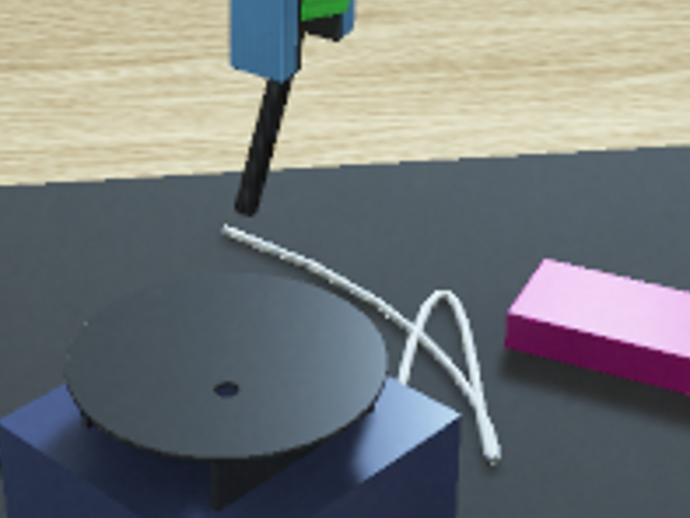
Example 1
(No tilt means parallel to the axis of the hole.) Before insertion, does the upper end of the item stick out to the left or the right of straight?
right
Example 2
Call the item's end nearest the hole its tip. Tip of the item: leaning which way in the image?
Left
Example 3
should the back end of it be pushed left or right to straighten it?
left
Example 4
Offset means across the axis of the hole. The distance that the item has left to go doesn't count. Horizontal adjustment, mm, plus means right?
-7.0 mm
